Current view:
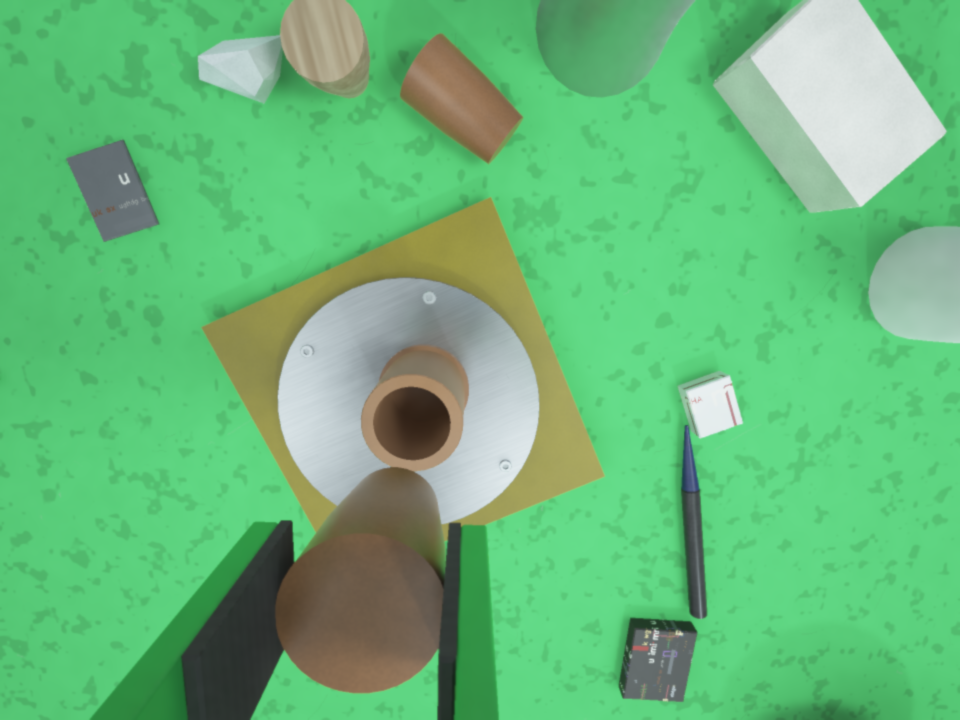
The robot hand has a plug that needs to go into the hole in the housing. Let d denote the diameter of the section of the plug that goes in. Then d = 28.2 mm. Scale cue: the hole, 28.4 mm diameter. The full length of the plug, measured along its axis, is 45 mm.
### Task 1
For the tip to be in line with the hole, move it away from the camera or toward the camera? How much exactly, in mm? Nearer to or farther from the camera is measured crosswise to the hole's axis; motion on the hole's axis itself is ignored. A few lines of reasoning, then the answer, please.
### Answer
Tip at [394, 510], hole at [412, 424]
Gap along the axis ≈ 52.0 mm
Pushed straight in, it lands at [415, 439]
Its miss has a component of 13.3 px away from the camera
Scale that way ≈ 2.58 px/mm
Offset = 13.3 / 2.58 = 5.2 mm
So: 5.2 mm toward
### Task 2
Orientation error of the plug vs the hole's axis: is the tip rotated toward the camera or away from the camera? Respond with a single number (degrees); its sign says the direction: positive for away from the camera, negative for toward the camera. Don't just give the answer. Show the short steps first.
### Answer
If it were straight, the plug would be seen about 30° from end-on
It's seen about 24° from end-on
Its rear end leans 30 - 24 = 6° toward the camera, so its tip points away from the camera
So: +6
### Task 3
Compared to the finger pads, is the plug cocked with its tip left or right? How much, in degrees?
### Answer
1 degree left
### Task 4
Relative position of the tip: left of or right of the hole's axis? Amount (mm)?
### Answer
2.8 mm right
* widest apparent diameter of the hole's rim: 78 px
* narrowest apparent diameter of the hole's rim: 73 px
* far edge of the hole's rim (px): [401, 458]
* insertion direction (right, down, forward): [-0.02, -0.21, 0.98]
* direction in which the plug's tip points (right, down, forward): [-0.05, -0.11, 0.99]
